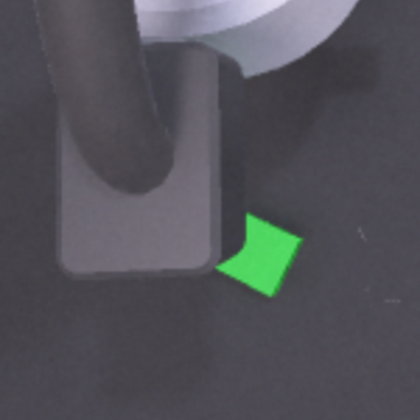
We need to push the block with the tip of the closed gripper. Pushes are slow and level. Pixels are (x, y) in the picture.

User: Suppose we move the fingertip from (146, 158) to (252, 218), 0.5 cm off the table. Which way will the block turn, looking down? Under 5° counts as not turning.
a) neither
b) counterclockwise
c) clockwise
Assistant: c
